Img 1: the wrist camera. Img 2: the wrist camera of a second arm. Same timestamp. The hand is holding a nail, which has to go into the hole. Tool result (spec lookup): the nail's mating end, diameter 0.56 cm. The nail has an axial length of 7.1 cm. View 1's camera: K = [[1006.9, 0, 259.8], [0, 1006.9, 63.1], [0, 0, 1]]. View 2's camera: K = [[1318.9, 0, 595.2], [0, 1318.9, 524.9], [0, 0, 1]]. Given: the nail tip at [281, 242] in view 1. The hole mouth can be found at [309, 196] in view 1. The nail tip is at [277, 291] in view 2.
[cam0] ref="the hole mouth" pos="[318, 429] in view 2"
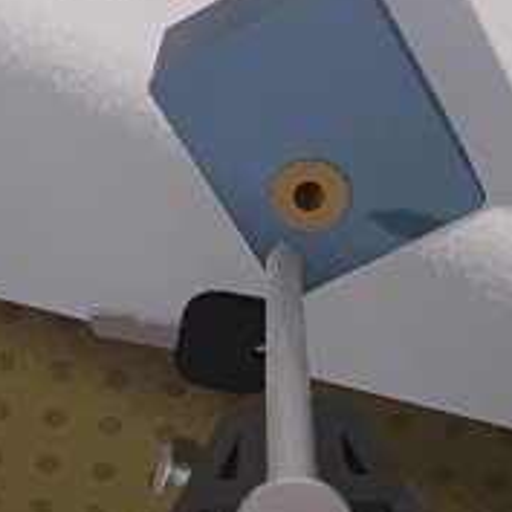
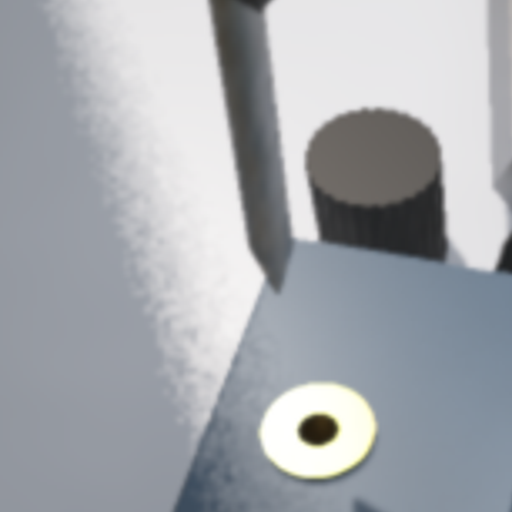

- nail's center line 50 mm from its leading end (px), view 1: [289, 415]
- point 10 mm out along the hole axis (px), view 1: [311, 221]
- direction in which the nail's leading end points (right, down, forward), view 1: [0.00, -0.25, 0.97]
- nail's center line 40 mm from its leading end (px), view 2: [238, 18]
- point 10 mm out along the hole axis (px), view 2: [308, 387]
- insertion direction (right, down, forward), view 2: [-0.05, 0.50, 0.86]
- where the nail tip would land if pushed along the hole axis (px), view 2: [302, 395]
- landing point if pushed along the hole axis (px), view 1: [278, 183]
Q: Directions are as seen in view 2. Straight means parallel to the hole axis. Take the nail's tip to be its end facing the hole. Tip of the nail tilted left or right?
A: Left
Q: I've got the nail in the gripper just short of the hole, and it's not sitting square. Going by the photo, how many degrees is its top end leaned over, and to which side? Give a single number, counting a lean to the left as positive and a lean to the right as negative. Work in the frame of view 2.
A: -4°
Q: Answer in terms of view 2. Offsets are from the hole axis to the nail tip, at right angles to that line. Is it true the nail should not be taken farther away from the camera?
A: Yes
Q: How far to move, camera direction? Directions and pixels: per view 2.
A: 6.3 mm toward the camera.
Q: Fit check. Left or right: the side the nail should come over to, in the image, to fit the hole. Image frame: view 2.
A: Right
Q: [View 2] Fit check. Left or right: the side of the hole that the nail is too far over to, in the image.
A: Left
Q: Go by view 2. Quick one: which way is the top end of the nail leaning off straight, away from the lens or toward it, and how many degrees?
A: Away from the lens, 3°
